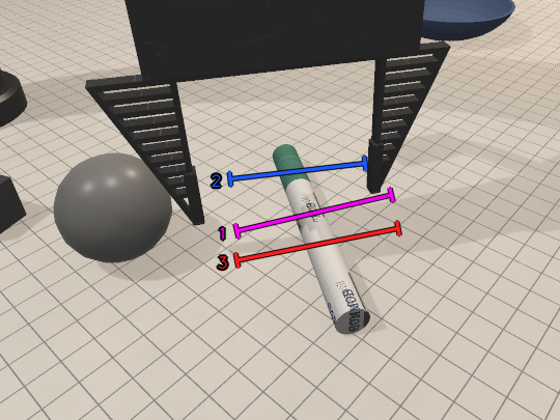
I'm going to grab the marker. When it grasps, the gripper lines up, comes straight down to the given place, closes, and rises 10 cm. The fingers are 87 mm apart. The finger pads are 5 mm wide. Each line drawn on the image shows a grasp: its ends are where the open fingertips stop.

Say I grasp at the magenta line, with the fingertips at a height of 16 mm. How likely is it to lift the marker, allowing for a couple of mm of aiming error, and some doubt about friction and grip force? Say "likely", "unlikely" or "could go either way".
unlikely
